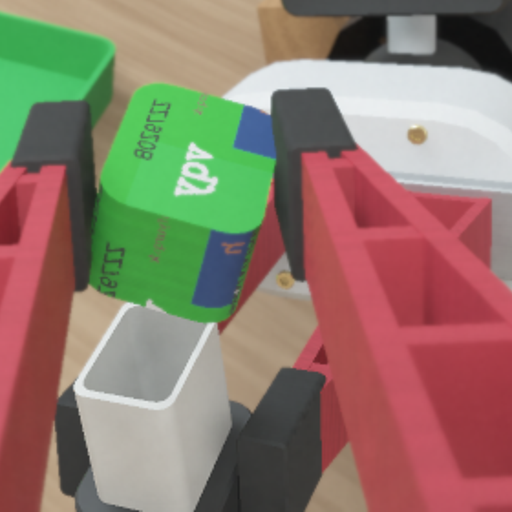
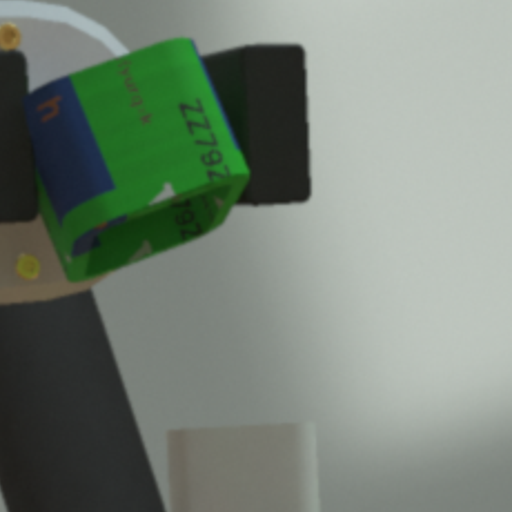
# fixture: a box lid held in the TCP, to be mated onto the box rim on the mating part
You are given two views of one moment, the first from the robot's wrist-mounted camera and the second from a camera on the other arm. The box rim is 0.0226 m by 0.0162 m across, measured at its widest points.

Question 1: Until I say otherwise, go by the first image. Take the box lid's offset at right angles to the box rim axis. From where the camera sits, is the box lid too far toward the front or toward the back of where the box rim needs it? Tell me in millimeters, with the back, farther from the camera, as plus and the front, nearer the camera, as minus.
-6 mm
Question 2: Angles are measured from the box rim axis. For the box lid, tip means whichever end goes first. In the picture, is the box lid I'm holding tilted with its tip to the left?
Yes
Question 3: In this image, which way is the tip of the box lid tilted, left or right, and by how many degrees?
Left, 17.0 degrees
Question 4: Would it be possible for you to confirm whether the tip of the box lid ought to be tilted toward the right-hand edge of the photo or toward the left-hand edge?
It ought to be tilted toward the right-hand edge.
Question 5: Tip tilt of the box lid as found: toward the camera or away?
As found, the tip is tilted 9.8° away from the camera.
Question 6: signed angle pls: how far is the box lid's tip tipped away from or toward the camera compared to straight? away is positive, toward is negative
+9.8°
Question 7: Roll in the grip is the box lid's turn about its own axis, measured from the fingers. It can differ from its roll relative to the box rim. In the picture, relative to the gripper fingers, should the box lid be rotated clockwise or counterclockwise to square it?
It should be rotated counterclockwise.
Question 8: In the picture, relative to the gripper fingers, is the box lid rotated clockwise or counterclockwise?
It's rotated clockwise.
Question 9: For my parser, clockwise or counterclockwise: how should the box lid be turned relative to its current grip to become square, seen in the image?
counterclockwise
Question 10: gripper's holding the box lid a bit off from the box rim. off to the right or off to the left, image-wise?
to the right
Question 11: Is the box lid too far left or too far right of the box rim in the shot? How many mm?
Right, 7 mm
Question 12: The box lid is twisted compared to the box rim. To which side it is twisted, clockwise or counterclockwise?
Counterclockwise
